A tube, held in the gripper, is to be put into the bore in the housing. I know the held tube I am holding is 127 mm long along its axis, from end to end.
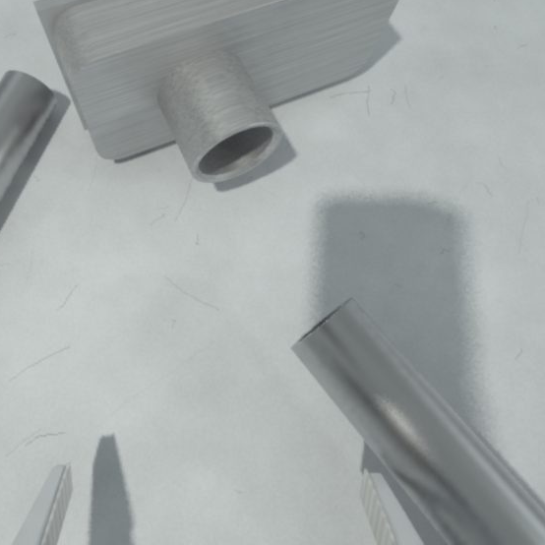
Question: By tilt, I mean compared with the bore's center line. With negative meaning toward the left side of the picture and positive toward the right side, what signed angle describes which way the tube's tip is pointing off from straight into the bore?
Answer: -13°
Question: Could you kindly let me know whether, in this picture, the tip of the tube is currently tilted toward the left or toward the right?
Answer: The tip is tilted toward the left.
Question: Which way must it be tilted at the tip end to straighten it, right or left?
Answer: right
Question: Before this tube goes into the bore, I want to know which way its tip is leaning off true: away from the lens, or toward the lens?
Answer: Toward the lens
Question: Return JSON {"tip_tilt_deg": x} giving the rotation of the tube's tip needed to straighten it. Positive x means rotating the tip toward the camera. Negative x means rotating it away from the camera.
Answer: {"tip_tilt_deg": -5}
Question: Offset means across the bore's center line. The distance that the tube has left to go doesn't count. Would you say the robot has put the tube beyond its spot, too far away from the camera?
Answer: Yes
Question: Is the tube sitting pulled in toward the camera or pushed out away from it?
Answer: Pushed out away from the camera, 5 mm.
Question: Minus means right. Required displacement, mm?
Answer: -1 mm
